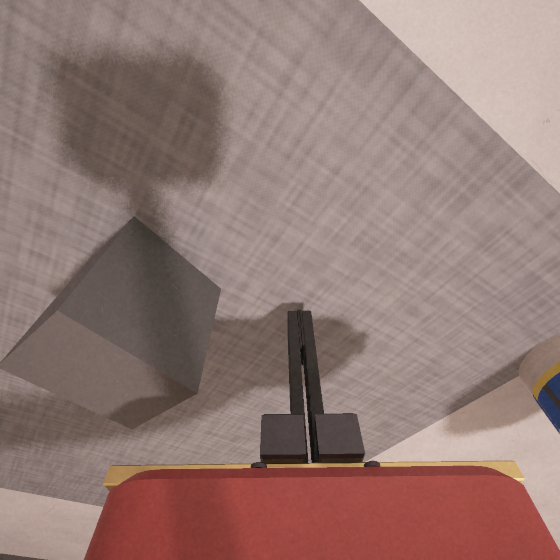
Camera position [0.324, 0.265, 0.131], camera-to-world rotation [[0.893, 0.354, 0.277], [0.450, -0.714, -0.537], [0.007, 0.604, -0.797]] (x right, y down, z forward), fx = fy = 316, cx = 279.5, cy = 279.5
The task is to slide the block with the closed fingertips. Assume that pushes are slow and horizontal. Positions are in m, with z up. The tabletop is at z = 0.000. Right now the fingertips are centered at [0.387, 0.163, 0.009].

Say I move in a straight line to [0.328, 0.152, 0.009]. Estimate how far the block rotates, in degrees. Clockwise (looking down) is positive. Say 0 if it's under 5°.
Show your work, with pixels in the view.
The push goes from [298, 320] to [184, 295].
In the view, it goes mostly left.
The center of mass is at [133, 319]. Projected to the push's height, it's at [149, 287].
The push's line passes through the center of mass.
Pushing left, through the center of mass, slides it with almost no turn.
Answer: 0
